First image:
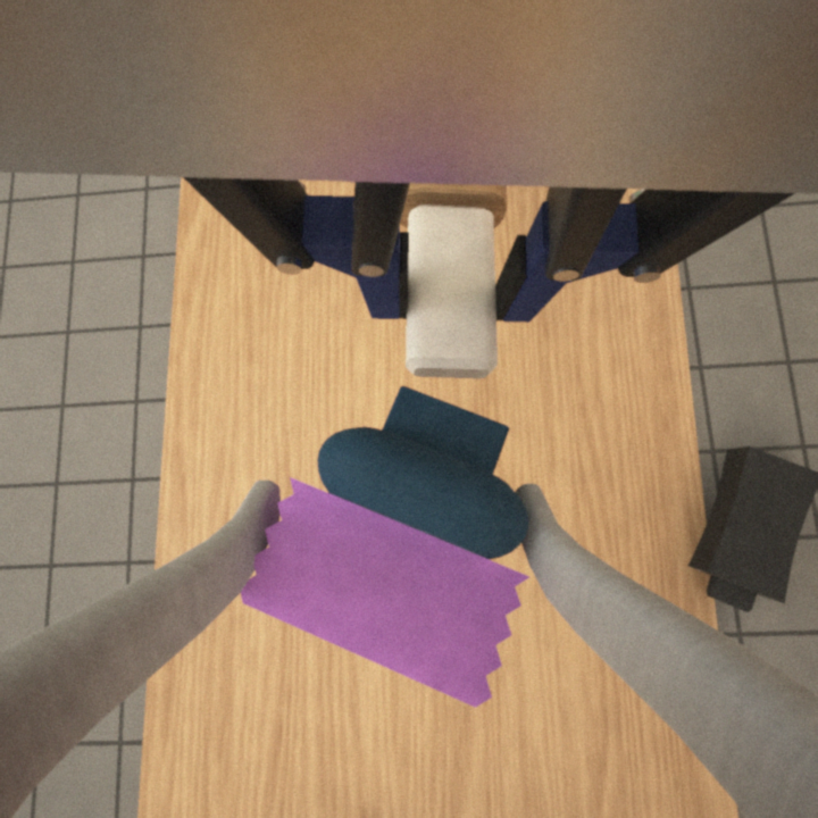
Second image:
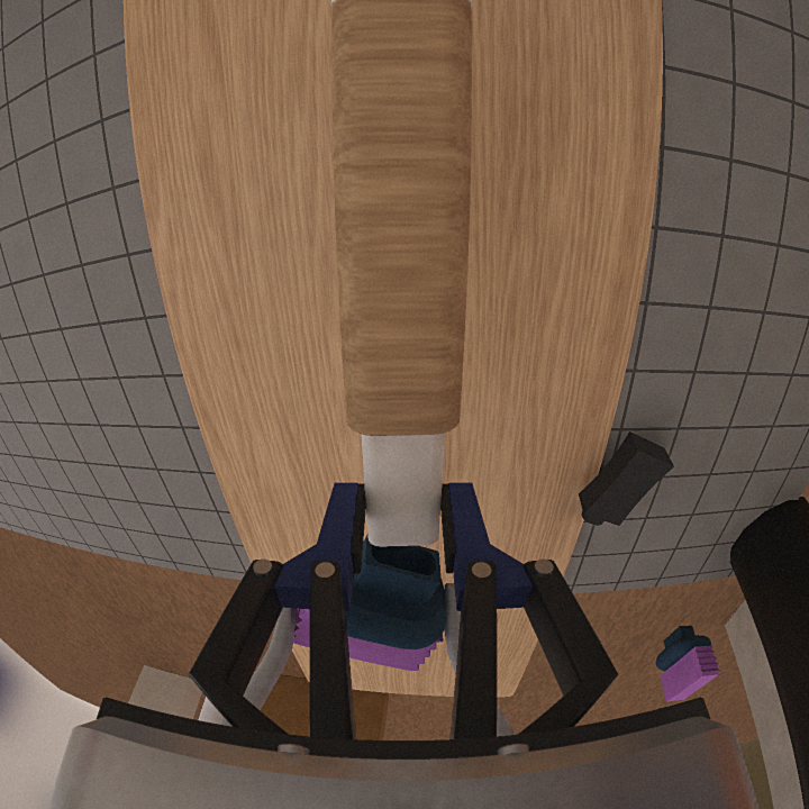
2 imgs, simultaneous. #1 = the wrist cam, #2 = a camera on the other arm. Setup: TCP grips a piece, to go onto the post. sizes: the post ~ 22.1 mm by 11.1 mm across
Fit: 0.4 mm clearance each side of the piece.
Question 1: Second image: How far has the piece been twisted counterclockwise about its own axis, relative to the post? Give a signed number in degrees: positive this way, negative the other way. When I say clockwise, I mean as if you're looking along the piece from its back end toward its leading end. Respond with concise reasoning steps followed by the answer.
Across its leading end, its midline runs from (366,546) to (440,566)
Matched to the post, that would run from (366,547) to (440,564)
So it's rolled about 3° counterclockwise
=> 3

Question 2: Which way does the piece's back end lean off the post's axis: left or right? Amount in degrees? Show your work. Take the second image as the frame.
Leading end at (404,556)
50 mm back along its center line: (359,634)
If it were straight, that would be at (404,635)
The difference has a component of 44.6 px left
At about 2.46 px/mm, that's 44.6 / 2.46 = 18.1 mm
Its back end leans asin(18.1 / 50) = 21° that way, so its leading end points right
=> Left, 21°

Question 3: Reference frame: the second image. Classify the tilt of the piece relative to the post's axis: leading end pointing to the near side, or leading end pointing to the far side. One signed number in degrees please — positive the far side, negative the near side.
2
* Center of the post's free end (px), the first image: (451,373)
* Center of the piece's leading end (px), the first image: (452,414)
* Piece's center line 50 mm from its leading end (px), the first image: (370,621)
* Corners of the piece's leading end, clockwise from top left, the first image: (400,384), (511,426), (498,442), (401,404)
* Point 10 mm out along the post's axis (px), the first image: (451,413)
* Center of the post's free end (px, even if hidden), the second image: (403,537)
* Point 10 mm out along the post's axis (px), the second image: (403,558)
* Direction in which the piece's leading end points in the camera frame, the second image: [0.36, -0.83, -0.42]
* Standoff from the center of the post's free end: 10.1 mm
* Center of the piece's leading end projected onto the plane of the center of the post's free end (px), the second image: (404,535)
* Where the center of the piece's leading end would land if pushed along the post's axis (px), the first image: (451,374)
